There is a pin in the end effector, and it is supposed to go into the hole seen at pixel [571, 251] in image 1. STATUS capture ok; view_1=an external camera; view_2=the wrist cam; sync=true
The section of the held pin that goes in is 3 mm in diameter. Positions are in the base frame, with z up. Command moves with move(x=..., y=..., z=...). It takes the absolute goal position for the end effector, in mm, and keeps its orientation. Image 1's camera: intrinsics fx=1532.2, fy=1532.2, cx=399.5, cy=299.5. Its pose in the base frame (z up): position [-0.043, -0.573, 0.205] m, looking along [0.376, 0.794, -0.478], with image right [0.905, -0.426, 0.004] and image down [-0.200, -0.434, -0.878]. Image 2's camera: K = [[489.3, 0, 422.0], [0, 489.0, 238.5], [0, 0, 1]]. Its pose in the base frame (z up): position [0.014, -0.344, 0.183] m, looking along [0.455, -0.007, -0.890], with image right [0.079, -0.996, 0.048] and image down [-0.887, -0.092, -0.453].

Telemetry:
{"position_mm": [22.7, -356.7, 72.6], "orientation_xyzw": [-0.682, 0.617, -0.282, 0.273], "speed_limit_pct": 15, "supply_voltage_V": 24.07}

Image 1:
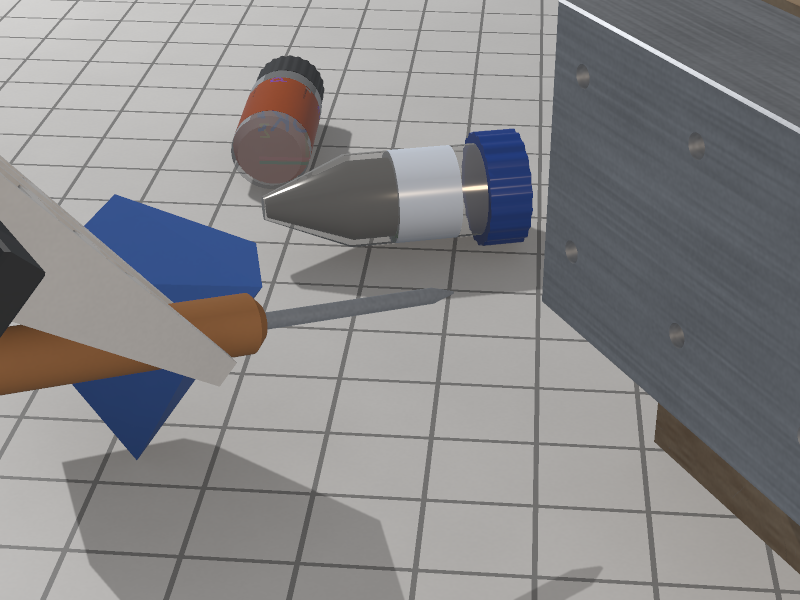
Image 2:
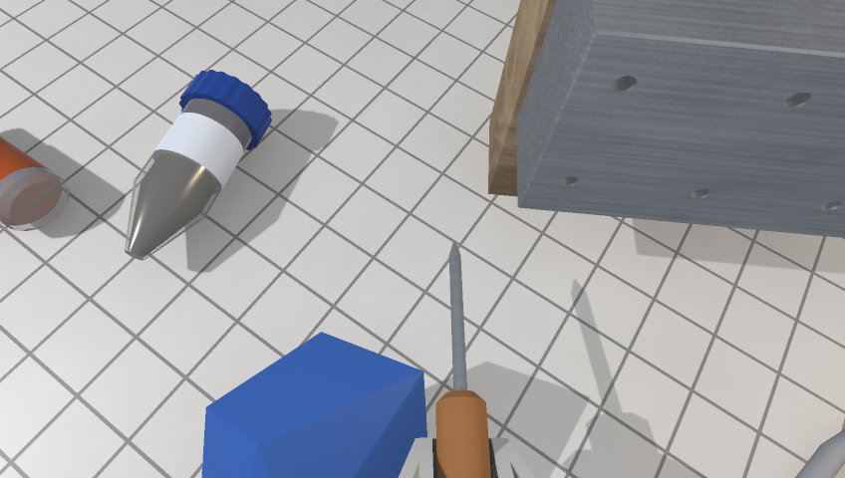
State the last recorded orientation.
[-0.682, 0.617, -0.282, 0.273]
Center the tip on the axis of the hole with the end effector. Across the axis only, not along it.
move(x=22.7, y=-381.5, z=90.4)
